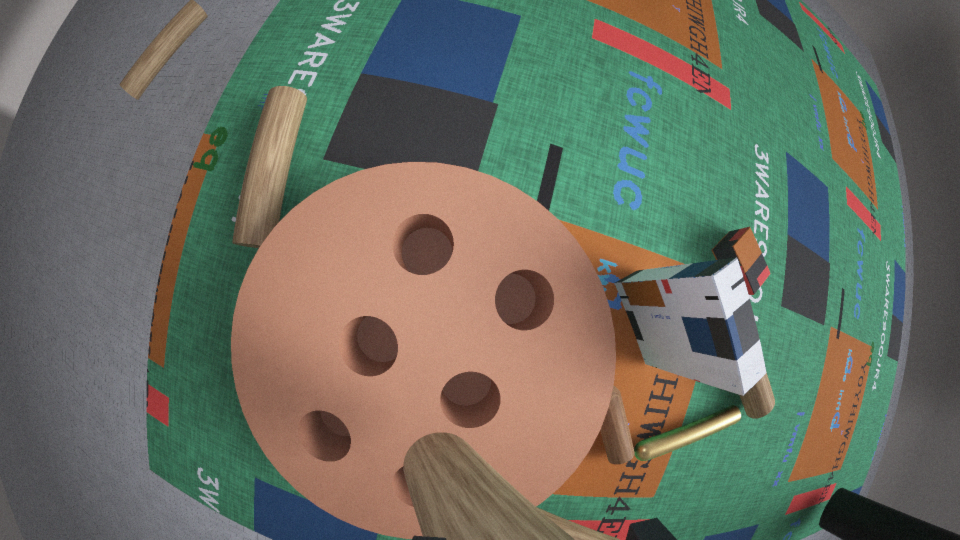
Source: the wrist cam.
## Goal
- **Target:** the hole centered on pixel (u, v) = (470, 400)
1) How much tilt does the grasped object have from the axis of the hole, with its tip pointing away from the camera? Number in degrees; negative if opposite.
7
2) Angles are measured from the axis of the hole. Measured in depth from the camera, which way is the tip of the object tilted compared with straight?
Away from the camera
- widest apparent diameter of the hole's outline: 61 px
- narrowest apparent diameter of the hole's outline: 56 px
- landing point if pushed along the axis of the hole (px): x=440, y=431
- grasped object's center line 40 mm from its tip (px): x=473, y=520
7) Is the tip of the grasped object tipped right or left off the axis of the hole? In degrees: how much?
left, 12°
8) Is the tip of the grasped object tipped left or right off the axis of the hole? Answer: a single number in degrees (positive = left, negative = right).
12
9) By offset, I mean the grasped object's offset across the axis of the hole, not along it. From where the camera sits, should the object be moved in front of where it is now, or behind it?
in front
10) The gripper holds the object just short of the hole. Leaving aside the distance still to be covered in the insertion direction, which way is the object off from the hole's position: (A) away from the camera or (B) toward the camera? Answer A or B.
A
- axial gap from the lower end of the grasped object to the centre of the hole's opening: 32.0 mm
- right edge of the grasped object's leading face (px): x=475, y=460
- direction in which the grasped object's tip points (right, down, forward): [-0.30, 0.20, 0.93]
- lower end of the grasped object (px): x=440, y=466
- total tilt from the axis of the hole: 14°
